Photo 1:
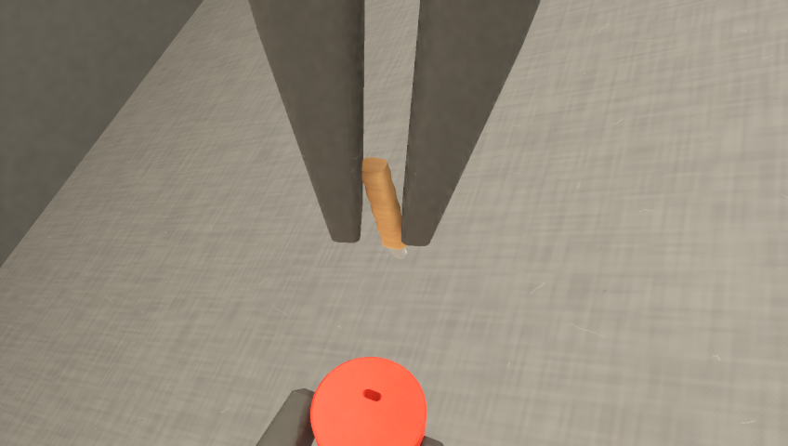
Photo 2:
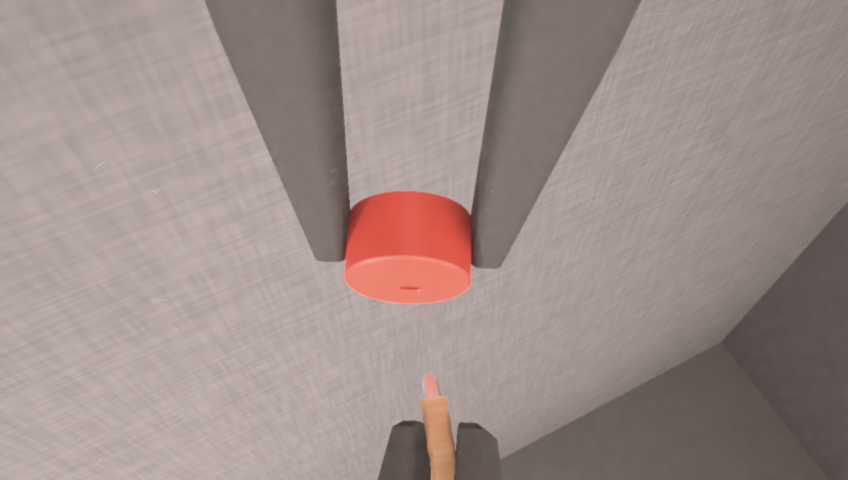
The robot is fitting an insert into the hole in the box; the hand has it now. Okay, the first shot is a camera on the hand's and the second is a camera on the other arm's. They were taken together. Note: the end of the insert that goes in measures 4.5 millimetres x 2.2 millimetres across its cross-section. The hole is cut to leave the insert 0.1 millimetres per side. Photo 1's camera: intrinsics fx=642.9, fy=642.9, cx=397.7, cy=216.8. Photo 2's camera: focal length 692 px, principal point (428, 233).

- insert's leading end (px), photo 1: (400, 256)
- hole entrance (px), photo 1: (372, 394)
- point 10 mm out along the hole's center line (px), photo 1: (370, 376)
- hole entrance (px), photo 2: (410, 288)
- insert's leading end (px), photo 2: (429, 374)
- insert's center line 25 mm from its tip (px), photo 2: (445, 470)
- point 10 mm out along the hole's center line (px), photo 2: (408, 330)
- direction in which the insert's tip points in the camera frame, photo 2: [-0.16, -0.89, 0.42]
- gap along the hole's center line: 11.5 mm
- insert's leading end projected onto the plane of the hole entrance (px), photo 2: (430, 333)
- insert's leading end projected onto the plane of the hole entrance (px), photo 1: (400, 280)
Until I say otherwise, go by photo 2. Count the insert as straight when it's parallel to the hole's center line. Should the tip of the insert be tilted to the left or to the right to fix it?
The tip should be tilted to the right.
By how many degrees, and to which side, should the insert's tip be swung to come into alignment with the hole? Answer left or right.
11 degrees, right
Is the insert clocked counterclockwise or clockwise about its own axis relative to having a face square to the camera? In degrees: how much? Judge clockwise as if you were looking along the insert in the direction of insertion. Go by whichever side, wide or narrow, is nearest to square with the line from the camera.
Can't tell exactly from this view: somewhere between 21° clockwise and 8° counterclockwise. A closer look or another angle would help.
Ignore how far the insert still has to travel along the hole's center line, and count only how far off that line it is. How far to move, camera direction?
34.5 mm toward the camera.
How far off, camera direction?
34.5 mm too far from the camera.
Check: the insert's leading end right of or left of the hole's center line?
right
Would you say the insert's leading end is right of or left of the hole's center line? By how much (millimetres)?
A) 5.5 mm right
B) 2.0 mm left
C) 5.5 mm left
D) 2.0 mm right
A
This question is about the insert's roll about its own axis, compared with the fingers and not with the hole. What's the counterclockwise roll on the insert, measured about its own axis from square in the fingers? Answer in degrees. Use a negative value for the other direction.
-22
